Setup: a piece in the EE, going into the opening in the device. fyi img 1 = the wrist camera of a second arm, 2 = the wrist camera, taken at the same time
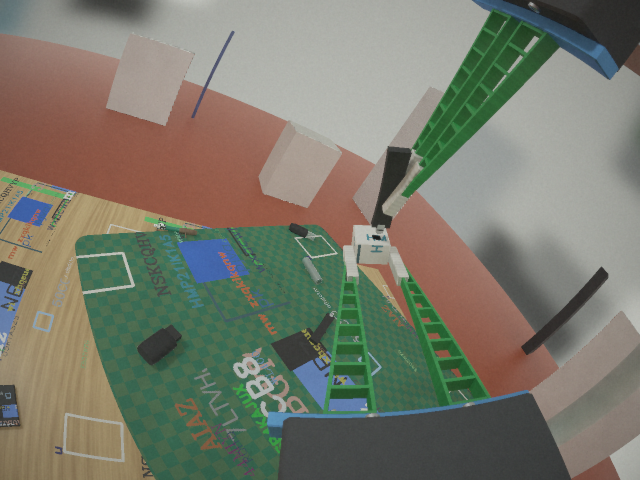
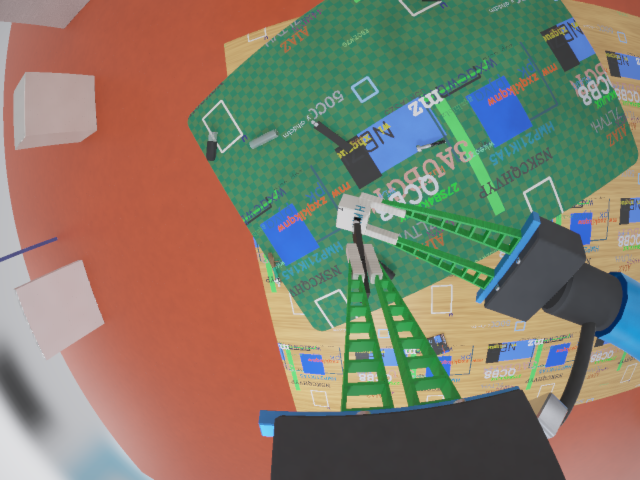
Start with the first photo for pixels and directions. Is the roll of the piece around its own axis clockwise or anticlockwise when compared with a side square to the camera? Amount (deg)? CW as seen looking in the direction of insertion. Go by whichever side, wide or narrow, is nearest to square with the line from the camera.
Unclear from this view: probably between 17.0° clockwise and 45.0° anticlockwise. I'd look again from closer, or from another side.
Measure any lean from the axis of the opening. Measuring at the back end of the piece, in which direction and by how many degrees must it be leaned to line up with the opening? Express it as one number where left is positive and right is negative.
+4.4°
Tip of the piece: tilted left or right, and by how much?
Left by 4.4°
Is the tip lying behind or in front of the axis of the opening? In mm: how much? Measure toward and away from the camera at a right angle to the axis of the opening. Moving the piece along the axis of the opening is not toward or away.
Behind, 1.1 mm
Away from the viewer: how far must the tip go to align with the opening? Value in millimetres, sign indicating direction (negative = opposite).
-1.1
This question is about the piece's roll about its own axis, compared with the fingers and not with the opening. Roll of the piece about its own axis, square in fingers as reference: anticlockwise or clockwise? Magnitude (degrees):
Can't tell exactly from this view: somewhere between 12.0° clockwise and 26.0° anticlockwise. I'd look again from closer, or from another side.
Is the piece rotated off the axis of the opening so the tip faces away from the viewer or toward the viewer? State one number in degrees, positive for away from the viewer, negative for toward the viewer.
18.5
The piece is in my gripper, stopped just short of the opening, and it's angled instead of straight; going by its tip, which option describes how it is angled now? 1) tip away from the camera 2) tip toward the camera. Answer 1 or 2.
1
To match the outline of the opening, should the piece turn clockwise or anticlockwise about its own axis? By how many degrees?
Unclear from this view: probably between 12.0° clockwise and 27.0° anticlockwise. I'd look again from closer, or from another side.
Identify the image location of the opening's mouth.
(376, 237)
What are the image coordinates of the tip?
(378, 232)
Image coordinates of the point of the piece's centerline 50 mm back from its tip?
(393, 173)
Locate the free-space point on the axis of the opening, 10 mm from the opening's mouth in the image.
(378, 224)
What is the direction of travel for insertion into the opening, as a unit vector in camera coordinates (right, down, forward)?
[-0.03, 0.83, 0.55]
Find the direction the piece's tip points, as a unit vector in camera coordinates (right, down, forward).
[-0.02, 0.61, 0.79]
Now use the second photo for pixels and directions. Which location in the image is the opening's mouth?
(357, 219)
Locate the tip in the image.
(355, 221)
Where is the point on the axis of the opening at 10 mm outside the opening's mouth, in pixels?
(354, 228)
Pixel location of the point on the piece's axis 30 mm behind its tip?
(359, 252)
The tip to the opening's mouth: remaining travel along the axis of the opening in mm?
3.0 mm
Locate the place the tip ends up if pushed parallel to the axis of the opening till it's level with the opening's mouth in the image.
(356, 218)
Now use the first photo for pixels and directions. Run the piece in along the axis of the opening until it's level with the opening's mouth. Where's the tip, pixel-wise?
(377, 236)
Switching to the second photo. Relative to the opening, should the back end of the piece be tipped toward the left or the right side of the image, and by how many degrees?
Toward the left side, 18.8 degrees
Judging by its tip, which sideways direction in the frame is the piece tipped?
Left
